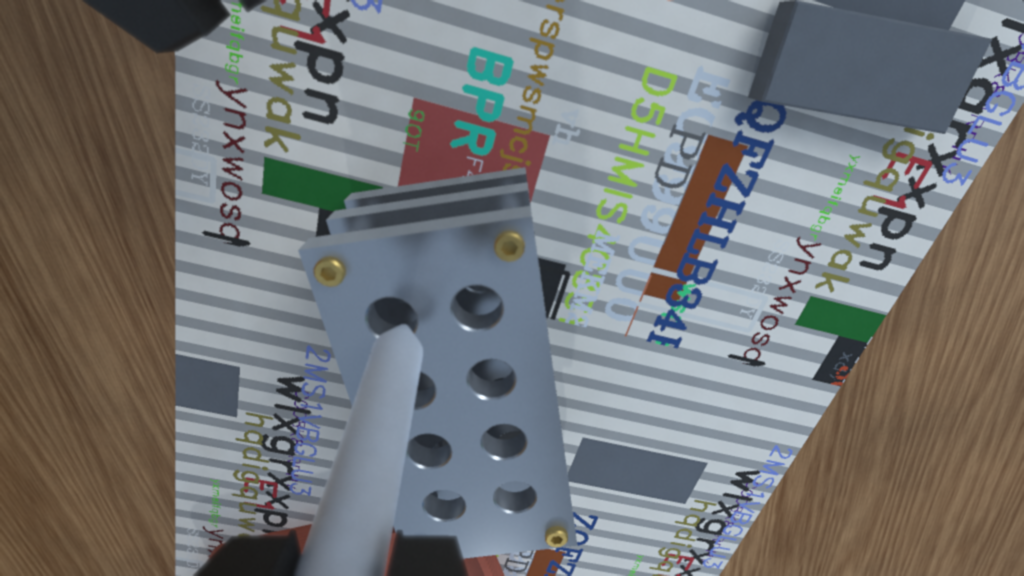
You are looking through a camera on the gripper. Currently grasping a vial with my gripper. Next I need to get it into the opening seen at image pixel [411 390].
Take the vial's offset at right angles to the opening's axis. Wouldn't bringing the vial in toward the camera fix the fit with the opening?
No
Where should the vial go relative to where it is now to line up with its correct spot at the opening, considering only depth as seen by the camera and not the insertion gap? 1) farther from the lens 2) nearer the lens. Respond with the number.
1
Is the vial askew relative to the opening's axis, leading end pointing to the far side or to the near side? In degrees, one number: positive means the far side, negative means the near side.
+1
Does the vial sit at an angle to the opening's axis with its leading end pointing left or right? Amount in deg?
2° left
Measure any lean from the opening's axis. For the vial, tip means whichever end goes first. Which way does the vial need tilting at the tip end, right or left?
Right
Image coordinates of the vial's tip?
(403, 329)
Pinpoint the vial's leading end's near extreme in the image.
(405, 324)
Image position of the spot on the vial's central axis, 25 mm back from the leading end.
(386, 398)
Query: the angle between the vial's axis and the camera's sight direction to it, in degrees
31
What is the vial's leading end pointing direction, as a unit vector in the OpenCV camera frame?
[-0.06, -0.44, 0.90]
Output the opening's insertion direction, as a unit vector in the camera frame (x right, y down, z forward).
[-0.02, -0.44, 0.90]
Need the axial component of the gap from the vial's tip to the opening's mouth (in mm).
1.6
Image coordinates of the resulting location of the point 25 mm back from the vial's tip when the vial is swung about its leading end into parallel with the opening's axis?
(380, 398)
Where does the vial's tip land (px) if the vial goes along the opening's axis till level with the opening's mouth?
(404, 325)
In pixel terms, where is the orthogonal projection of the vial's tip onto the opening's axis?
(410, 394)
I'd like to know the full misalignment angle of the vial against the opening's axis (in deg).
2
